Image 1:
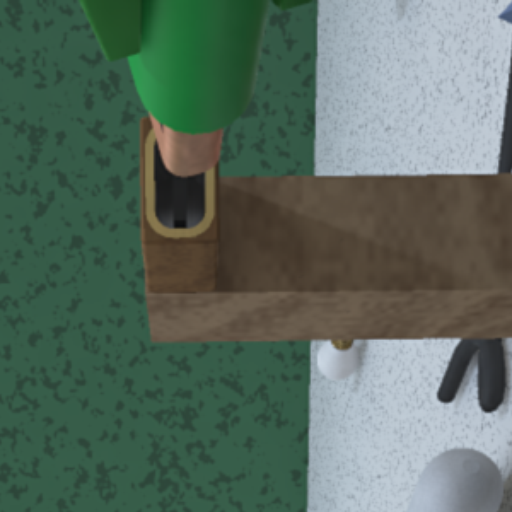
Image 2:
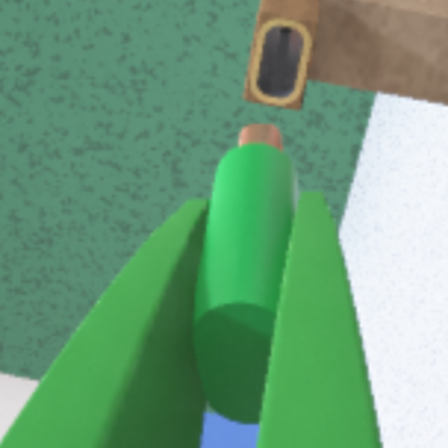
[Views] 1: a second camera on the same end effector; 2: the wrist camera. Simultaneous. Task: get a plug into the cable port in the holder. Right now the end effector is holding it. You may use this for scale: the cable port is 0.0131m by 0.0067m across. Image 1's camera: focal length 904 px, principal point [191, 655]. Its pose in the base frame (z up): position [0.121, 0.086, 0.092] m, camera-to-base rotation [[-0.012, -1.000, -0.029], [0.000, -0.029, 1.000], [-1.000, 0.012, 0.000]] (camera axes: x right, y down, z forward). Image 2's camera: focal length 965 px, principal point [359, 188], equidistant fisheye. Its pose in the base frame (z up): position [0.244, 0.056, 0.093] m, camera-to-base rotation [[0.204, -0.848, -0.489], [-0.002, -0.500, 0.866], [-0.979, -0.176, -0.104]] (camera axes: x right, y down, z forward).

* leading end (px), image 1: [180, 117]
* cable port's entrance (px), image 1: [179, 178]
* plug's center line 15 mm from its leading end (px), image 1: [184, 14]
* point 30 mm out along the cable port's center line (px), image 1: [175, 16]
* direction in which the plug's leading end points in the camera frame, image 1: [-0.04, 0.00, 1.00]
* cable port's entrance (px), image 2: [279, 62]
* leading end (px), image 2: [263, 160]
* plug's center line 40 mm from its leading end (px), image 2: [249, 321]
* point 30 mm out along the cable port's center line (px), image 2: [265, 138]
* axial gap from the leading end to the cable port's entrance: 24.3 mm
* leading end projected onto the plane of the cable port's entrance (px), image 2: [275, 97]
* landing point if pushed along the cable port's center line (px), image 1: [182, 228]
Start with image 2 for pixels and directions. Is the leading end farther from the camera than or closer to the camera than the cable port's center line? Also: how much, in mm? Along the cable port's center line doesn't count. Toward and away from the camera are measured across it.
farther, 6.4 mm
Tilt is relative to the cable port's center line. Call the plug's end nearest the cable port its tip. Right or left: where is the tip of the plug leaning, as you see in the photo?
left
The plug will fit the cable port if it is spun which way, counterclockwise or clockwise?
clockwise
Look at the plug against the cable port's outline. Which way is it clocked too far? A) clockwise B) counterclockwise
B
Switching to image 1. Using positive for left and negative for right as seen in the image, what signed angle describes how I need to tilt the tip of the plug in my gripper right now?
-2°
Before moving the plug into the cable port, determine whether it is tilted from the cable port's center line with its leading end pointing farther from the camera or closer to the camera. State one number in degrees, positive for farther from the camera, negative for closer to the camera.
0
